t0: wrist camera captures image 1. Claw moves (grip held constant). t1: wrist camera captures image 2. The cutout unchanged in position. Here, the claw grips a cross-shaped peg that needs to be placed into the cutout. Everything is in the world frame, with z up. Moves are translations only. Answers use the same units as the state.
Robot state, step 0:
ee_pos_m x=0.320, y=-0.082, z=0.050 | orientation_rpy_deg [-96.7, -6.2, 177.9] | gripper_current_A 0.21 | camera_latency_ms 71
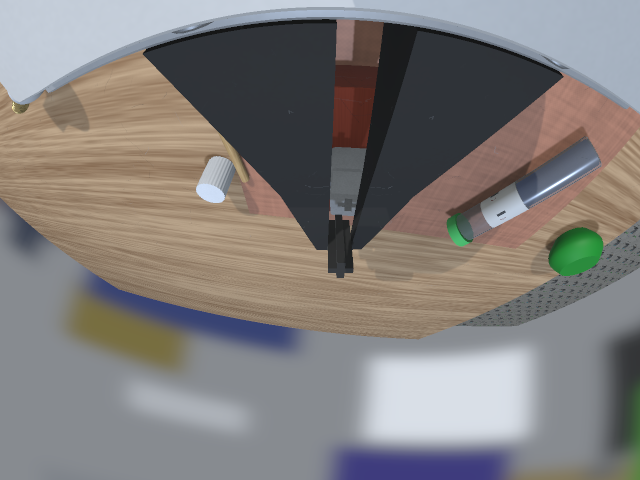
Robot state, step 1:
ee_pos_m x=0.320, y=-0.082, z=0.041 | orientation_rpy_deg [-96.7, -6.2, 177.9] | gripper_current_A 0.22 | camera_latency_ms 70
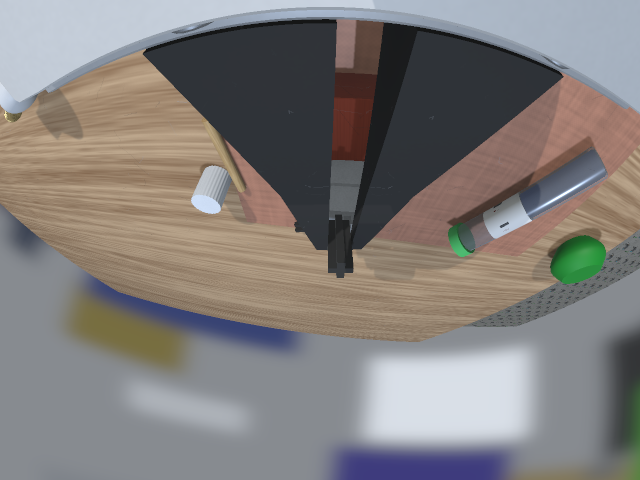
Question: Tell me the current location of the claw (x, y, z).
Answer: x=0.320, y=-0.082, z=0.041
